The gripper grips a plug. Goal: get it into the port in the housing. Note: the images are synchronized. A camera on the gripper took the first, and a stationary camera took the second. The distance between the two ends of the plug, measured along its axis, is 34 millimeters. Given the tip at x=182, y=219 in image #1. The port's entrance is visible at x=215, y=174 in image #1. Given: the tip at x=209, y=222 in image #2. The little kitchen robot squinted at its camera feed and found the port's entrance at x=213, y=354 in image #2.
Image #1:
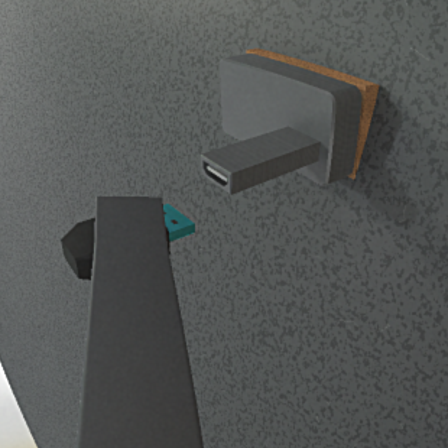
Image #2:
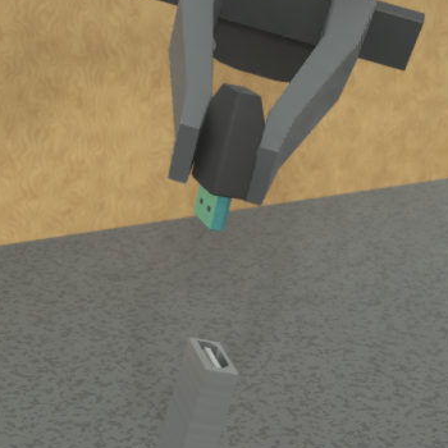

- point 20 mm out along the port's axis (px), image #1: x=165, y=192
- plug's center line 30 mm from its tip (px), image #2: x=238, y=104
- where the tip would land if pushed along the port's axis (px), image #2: x=181, y=318
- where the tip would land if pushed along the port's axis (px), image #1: x=254, y=191

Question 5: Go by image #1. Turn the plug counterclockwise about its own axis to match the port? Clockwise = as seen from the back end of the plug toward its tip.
no

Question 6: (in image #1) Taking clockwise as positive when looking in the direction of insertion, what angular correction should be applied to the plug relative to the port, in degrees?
3°

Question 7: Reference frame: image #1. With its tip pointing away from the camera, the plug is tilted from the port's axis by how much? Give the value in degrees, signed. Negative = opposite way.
+2

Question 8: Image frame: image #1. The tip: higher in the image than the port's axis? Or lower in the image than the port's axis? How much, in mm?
lower, 9.6 mm

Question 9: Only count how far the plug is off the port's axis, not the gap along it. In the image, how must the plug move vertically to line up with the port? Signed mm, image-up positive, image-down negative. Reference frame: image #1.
+9.6 mm

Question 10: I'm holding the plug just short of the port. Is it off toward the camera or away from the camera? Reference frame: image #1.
It's off toward the camera.

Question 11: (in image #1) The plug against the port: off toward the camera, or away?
toward the camera

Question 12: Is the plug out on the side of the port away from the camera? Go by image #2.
Yes

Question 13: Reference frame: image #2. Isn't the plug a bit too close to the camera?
No
